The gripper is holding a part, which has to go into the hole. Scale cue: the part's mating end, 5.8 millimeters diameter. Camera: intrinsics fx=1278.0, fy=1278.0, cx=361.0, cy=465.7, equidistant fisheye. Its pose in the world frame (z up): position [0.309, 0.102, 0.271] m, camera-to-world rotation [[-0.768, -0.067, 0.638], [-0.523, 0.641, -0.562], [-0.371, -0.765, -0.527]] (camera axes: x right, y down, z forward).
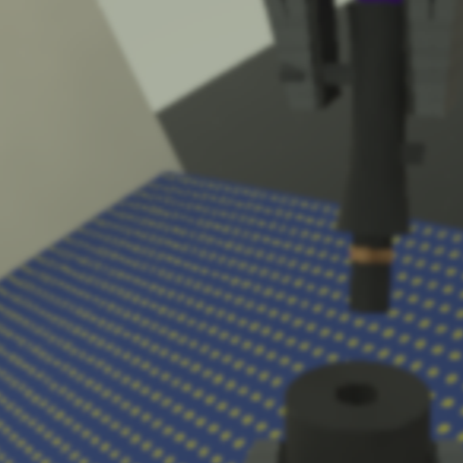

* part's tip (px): (368, 311)
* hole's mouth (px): (357, 393)
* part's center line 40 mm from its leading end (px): (384, 21)
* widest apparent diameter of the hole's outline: 47 px
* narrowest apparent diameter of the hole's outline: 23 px
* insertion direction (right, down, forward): [0.00, 0.85, 0.53]
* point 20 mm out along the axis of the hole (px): (357, 261)
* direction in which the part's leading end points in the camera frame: [-0.05, 0.96, 0.27]
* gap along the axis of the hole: 11.0 mm
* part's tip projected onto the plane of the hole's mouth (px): (368, 380)

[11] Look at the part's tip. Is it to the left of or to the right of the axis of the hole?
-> right

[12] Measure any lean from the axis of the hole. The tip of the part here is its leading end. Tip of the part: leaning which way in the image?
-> Left

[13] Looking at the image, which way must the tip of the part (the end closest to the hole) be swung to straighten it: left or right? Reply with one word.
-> right

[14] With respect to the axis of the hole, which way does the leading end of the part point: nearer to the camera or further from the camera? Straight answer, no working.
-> nearer

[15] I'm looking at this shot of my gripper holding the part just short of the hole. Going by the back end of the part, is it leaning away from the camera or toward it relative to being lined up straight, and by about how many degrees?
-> Away from the camera, 17°

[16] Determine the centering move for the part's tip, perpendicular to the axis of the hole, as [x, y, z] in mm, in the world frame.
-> [-0.9, 3.8, 0.7]

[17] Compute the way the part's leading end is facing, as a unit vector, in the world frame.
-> [0.14, 0.49, -0.86]

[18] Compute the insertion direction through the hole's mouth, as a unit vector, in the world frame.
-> [0.28, 0.24, -0.93]

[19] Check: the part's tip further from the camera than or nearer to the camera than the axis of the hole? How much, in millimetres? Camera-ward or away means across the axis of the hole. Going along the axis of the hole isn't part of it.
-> further, 3.7 mm

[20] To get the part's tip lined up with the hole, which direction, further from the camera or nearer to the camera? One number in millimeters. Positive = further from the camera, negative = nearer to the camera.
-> -3.7
